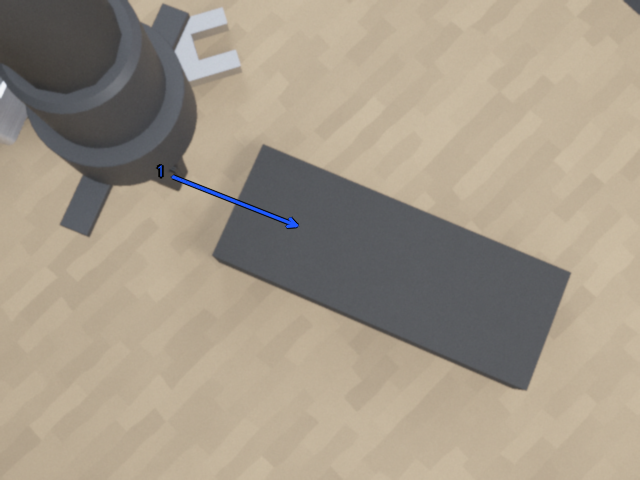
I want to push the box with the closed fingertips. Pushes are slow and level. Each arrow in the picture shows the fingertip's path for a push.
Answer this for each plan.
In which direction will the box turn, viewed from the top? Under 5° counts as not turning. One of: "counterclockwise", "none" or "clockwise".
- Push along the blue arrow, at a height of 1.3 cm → none
